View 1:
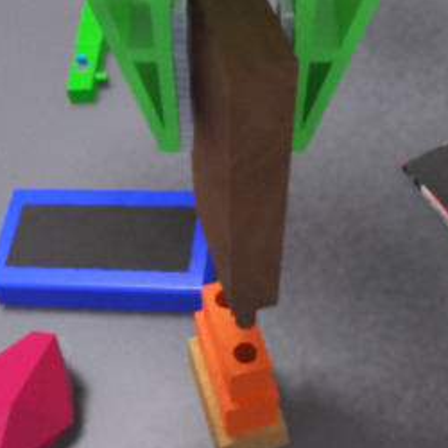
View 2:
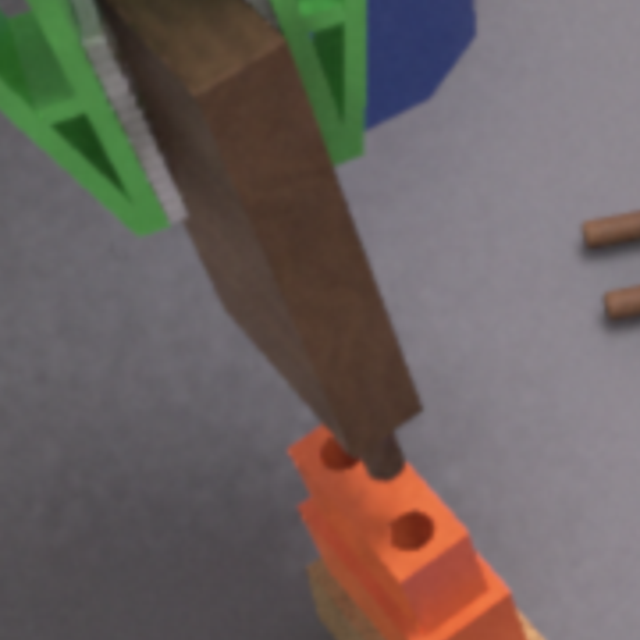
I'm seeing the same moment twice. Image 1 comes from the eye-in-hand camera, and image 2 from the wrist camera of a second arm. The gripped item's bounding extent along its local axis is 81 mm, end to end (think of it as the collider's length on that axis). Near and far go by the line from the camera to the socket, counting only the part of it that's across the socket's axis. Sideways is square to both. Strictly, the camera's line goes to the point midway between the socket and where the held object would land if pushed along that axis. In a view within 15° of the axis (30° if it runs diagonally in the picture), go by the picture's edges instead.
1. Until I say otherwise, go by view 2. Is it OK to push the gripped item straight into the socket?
Yes. It's lined up and straight, so push it straight in.
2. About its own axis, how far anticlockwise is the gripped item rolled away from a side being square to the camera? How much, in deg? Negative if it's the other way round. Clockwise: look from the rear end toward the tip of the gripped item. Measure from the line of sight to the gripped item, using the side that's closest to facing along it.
+15
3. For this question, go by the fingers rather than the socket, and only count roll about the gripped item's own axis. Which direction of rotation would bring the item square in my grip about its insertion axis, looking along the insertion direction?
Clockwise
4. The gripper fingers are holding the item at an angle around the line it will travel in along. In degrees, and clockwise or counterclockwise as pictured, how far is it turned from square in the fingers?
17 degrees, counterclockwise
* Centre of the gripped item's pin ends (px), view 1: (235,292)
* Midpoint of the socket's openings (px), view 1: (235,324)
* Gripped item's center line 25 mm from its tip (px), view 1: (234,230)
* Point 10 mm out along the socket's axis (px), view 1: (235,305)
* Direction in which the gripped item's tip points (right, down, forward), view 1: [0.00, 0.53, 0.85]
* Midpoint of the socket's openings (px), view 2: (376,489)
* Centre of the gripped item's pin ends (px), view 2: (350,426)
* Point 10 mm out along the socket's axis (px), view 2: (359,450)
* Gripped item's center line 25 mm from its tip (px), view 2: (302,313)
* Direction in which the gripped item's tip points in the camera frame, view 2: [0.06, 0.58, 0.82]
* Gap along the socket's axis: 16 mm
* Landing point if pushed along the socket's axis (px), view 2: (377,489)
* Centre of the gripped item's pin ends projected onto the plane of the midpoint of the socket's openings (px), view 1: (235,325)
